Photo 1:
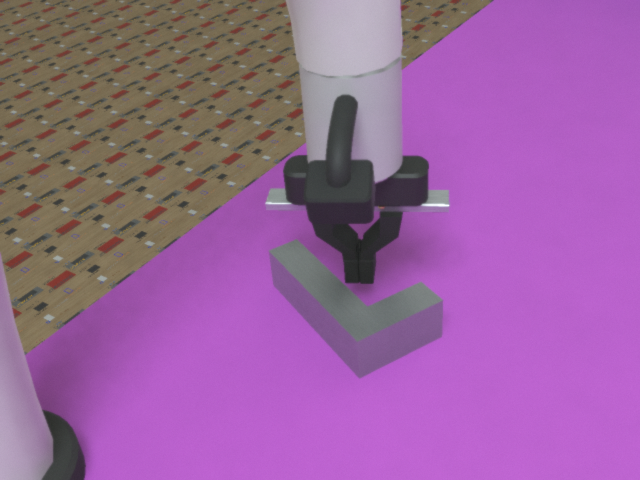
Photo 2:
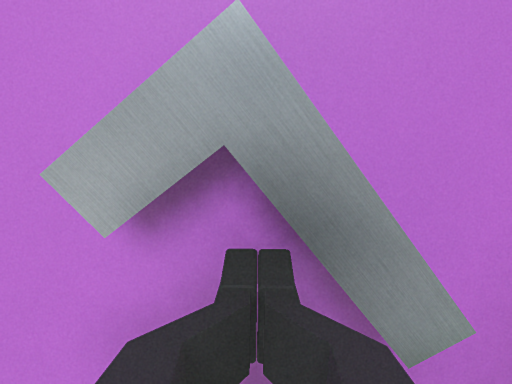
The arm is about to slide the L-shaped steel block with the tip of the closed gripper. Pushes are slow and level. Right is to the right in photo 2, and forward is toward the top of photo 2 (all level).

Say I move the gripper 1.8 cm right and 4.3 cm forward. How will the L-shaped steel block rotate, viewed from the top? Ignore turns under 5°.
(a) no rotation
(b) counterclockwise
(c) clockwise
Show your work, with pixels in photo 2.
The push goes from (257, 284) to (321, 156).
In photo 2, it goes mostly up.
The center of mass is at (281, 182). Projected to the push's height, it's at (282, 188).
The push's line passes right of the center of mass.
Pushing up, right of the center of mass, turns it counterclockwise.
Answer: b

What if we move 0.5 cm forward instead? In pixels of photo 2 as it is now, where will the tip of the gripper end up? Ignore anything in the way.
(257, 271)
